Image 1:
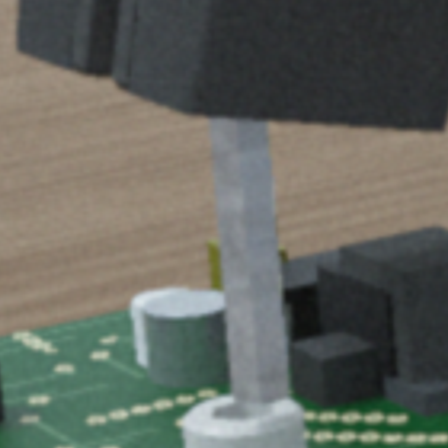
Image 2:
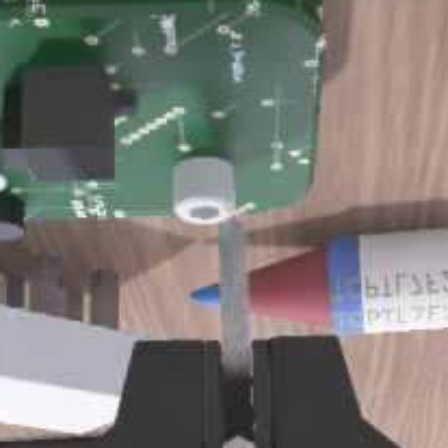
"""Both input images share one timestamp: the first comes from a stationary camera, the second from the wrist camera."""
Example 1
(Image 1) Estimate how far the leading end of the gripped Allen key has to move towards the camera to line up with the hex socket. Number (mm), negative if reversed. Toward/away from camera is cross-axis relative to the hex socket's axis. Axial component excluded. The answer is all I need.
-3.0

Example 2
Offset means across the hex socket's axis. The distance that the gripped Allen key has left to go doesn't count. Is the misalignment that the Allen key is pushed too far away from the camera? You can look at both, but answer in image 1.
No

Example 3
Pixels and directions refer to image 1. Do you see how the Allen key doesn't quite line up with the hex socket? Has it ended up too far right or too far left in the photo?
It's ended up too far right.

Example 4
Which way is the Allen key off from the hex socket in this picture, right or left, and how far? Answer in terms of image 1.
Right, 1.2 mm
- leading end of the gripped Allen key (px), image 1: [261, 396]
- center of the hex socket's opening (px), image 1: [242, 410]
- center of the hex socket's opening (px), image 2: [204, 212]
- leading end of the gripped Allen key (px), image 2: [232, 225]
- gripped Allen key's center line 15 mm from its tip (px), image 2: [236, 345]
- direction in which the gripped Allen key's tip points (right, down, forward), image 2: [-0.03, -0.97, 0.26]
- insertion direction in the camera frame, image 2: [-0.03, -0.97, 0.26]
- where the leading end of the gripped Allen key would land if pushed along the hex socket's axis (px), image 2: [231, 212]
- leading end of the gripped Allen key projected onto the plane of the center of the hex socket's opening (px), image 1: [264, 424]
